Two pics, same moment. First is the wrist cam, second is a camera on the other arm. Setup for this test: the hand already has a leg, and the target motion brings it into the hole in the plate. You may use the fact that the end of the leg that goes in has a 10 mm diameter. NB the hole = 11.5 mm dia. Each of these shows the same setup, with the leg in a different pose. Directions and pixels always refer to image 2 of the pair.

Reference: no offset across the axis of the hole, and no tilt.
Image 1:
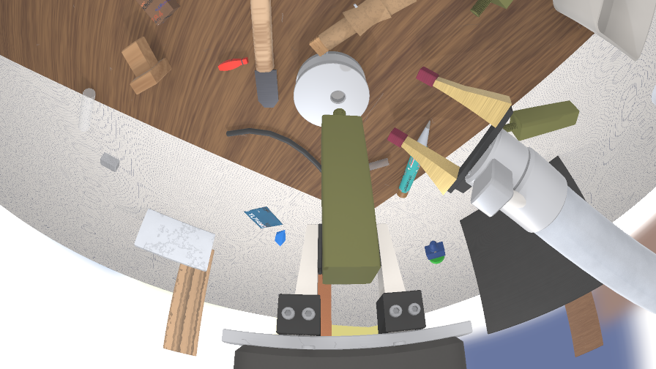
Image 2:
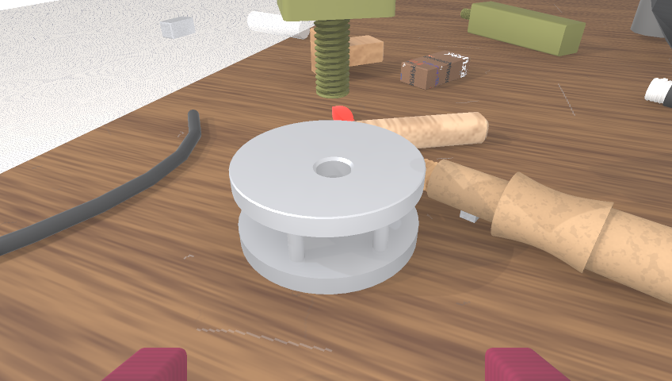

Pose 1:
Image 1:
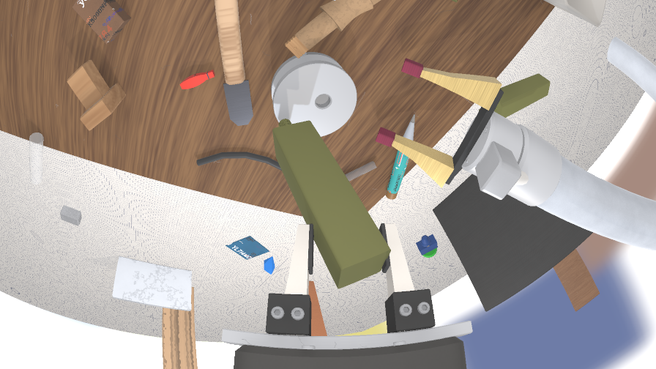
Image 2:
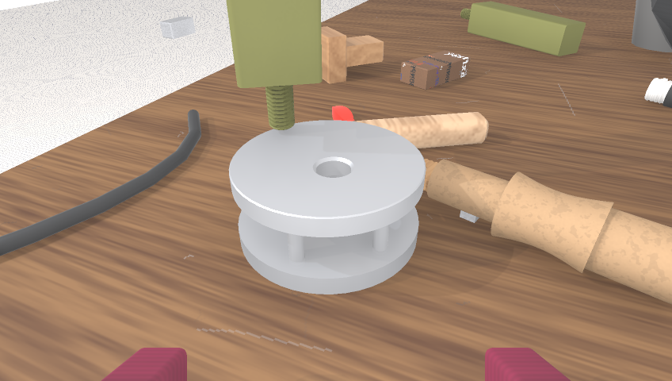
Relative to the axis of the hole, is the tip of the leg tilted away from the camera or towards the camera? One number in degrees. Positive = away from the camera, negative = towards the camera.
+9.0

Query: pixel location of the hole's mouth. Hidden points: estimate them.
(333, 166)
